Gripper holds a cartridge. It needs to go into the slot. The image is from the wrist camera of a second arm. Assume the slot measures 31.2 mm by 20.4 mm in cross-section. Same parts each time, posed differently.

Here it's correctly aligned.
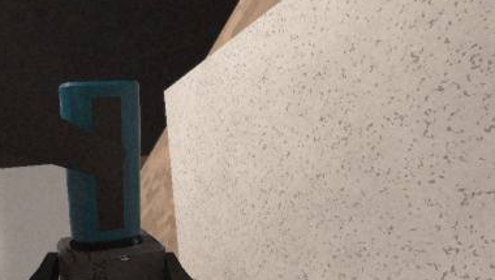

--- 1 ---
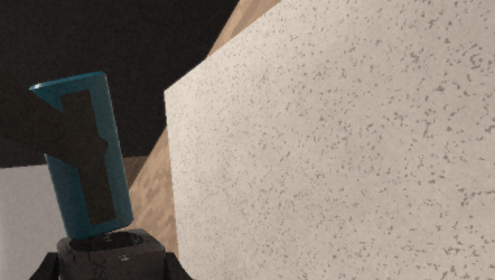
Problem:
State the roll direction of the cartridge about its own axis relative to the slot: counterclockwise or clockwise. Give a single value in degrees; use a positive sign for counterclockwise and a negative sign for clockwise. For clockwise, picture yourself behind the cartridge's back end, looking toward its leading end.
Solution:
2
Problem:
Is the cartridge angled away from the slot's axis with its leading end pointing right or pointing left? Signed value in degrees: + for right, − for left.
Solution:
10
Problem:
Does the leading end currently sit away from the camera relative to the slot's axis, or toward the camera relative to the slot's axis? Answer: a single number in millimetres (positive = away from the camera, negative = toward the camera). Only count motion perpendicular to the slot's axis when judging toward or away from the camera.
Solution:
2.1

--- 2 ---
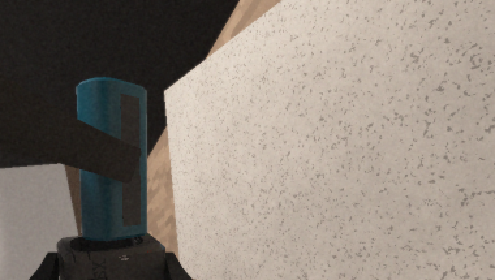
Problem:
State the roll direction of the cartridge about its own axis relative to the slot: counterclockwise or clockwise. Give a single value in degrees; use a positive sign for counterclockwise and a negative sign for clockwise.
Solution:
31
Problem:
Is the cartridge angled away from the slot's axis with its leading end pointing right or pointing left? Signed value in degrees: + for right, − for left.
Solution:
-1
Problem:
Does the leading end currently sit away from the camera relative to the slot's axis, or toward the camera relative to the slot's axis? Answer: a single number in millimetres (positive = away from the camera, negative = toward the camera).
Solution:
-2.9

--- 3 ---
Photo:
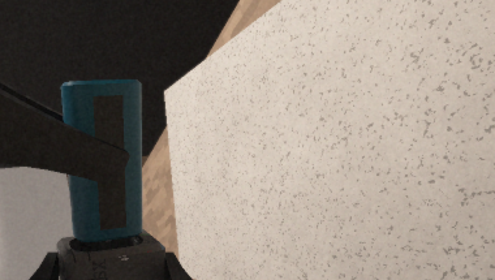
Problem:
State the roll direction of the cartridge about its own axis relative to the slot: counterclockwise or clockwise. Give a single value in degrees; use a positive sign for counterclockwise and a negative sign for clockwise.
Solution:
0
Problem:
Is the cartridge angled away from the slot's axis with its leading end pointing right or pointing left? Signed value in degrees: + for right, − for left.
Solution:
0
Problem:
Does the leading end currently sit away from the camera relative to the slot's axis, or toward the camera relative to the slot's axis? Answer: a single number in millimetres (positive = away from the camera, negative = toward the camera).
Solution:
0.4

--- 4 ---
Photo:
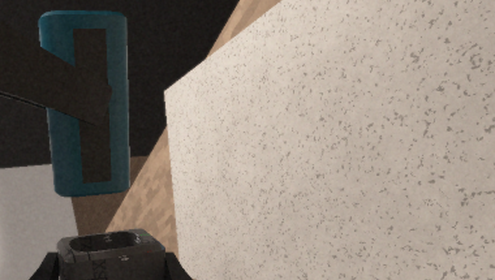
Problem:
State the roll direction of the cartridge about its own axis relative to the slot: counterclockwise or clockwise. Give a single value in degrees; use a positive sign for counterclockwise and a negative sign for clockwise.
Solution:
0
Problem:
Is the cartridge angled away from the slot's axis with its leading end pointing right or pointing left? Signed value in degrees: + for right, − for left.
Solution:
0
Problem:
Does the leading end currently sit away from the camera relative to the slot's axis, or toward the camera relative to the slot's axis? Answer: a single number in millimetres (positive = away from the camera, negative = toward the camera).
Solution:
-4.6

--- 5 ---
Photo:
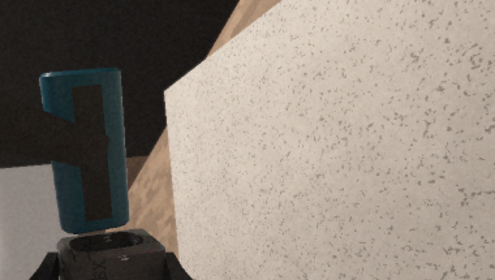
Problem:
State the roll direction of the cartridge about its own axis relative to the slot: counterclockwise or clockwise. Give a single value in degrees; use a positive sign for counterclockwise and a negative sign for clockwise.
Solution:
0
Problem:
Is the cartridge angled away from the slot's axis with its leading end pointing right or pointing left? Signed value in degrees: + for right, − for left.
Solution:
3
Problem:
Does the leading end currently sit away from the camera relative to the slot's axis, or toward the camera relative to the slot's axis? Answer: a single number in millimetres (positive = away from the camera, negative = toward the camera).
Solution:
2.4
